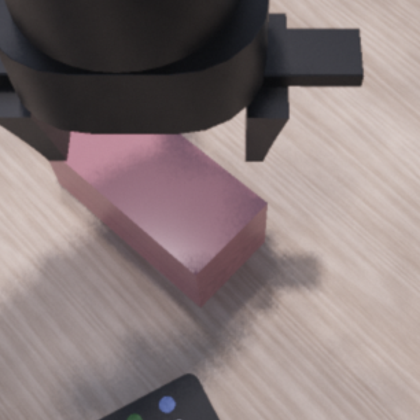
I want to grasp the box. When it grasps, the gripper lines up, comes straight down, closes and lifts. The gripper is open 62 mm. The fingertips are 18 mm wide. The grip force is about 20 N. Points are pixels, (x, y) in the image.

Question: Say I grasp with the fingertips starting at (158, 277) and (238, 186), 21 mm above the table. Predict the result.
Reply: It's held firmly, and lifts cleanly.
